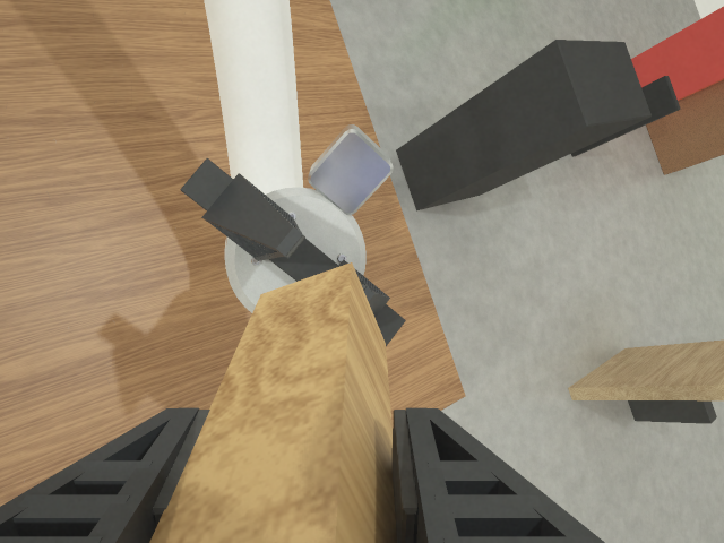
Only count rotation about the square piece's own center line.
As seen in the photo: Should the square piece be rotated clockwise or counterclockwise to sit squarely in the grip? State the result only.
Clockwise
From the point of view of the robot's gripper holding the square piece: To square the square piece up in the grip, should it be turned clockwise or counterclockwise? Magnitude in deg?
21 degrees clockwise
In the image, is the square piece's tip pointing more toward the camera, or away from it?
Away
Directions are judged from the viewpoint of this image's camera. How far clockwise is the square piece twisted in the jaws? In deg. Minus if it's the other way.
-21
